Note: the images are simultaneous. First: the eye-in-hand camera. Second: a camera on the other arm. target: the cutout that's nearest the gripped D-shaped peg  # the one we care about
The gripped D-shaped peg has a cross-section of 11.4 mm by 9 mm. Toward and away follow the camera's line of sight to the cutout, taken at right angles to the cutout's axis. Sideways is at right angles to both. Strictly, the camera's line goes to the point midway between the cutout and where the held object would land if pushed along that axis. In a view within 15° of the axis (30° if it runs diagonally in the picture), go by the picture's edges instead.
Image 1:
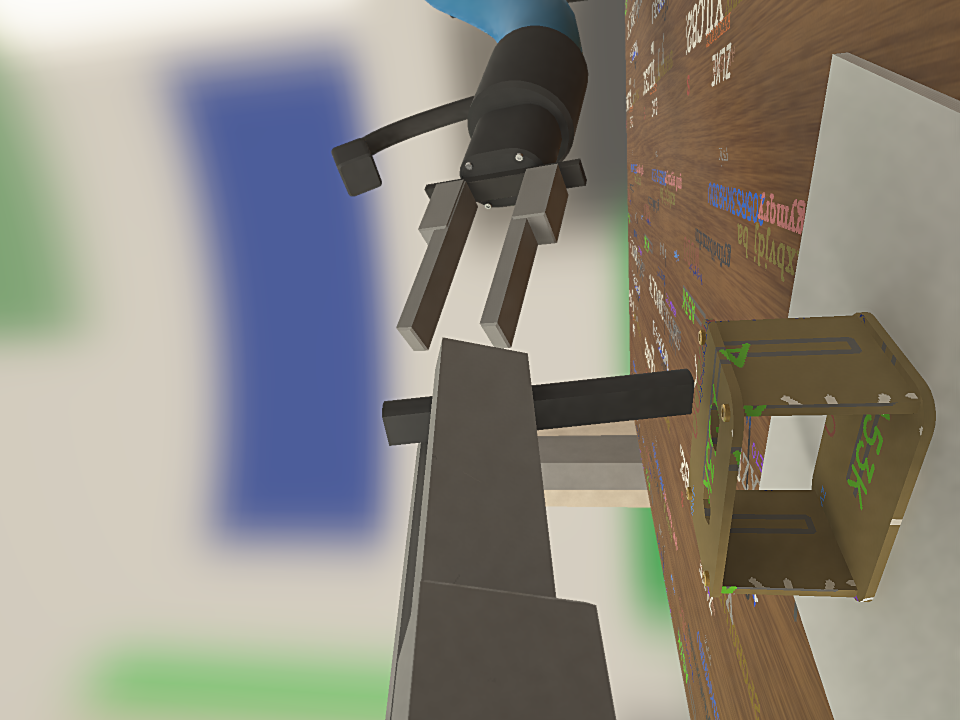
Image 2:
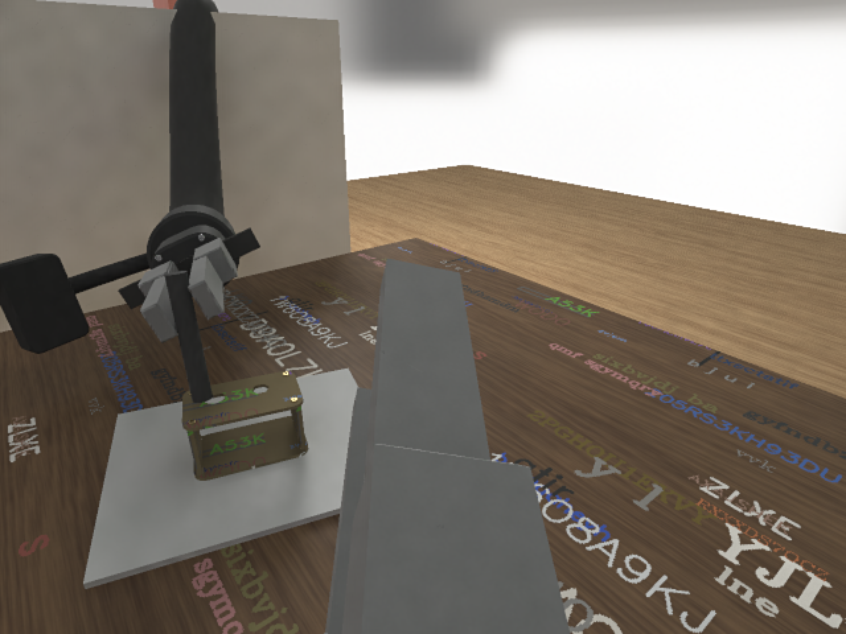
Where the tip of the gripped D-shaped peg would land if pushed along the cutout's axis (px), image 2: (204, 406)
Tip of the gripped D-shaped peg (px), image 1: (688, 391)
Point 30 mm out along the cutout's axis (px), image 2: (206, 355)

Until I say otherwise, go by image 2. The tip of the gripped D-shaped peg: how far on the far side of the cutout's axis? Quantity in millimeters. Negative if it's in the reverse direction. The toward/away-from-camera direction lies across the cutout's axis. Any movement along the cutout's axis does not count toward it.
-6.2

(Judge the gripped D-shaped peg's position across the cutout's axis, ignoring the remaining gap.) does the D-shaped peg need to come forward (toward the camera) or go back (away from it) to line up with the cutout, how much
back, 6.2 mm
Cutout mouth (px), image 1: (715, 427)

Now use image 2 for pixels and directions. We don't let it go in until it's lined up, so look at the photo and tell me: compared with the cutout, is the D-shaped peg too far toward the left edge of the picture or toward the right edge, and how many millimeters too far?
Toward the left edge, 6.6 mm

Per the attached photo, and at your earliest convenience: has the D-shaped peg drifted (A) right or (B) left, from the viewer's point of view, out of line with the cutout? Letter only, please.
B
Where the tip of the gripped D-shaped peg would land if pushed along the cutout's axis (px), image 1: (712, 390)
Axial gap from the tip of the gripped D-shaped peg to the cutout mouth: 5.5 mm
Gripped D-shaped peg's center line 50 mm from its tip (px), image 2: (185, 317)
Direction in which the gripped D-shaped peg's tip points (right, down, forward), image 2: [0.08, 0.95, 0.29]
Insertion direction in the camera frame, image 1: [0.98, -0.03, -0.18]
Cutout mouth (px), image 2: (214, 397)
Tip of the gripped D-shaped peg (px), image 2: (202, 398)
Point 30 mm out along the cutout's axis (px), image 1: (590, 429)

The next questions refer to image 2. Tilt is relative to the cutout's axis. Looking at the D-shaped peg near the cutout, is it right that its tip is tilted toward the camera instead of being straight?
Yes
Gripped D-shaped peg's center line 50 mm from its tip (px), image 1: (489, 412)
